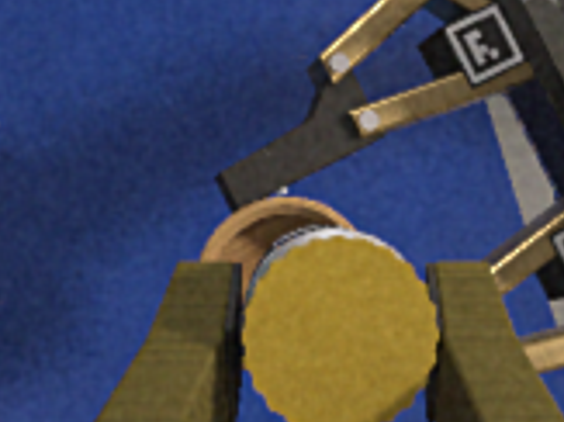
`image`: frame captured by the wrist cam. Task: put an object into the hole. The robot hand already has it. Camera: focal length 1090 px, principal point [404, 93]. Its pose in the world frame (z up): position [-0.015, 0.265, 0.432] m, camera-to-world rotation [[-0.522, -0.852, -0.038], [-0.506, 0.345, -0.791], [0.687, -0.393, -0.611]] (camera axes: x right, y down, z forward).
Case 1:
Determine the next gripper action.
Shift the object 6.7 mm left. Then slide it straight in.
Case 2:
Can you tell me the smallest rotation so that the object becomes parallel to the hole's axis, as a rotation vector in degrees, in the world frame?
[0, 0, 0]
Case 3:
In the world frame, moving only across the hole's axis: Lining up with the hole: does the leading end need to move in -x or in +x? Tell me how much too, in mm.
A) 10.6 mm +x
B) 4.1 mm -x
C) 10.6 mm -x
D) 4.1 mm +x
D
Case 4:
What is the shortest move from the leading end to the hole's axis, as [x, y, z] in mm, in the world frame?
[4.1, 3.7, -3.9]
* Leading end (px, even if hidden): [321, 299]
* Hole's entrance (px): [285, 286]
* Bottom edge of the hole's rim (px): [284, 360]
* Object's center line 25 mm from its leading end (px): [328, 311]
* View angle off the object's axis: 5°
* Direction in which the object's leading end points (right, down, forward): [-0.12, 0.11, 0.99]
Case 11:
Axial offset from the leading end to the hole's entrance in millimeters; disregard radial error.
Hard to tell when looking along the axis: probably 8 to 33 mm. A look from the side would settle it.
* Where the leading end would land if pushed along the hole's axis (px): [316, 289]
